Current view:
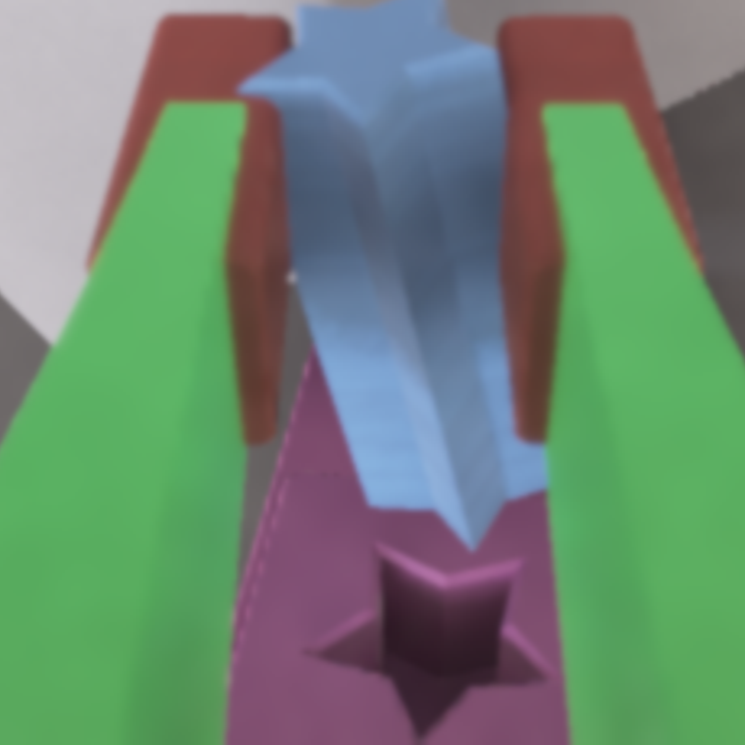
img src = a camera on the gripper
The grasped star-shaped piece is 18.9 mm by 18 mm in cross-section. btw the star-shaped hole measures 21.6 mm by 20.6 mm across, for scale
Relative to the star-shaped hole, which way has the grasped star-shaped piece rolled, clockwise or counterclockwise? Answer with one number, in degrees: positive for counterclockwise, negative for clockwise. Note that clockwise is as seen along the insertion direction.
9

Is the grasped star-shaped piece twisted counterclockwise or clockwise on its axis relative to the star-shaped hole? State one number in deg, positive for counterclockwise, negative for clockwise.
9

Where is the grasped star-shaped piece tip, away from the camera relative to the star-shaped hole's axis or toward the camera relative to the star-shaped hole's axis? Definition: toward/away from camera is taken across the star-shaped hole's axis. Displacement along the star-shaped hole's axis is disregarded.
away

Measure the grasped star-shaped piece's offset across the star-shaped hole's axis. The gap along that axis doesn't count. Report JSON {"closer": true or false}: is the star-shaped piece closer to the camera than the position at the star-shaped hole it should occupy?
{"closer": false}

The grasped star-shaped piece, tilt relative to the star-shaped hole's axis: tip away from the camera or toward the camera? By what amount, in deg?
0°
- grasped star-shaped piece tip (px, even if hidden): x=469, y=472
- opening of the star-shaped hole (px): x=436, y=634
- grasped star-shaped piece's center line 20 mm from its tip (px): x=433, y=329
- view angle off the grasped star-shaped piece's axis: 40°
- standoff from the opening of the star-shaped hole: 9 mm
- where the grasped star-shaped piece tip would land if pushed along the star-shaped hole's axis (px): x=466, y=529
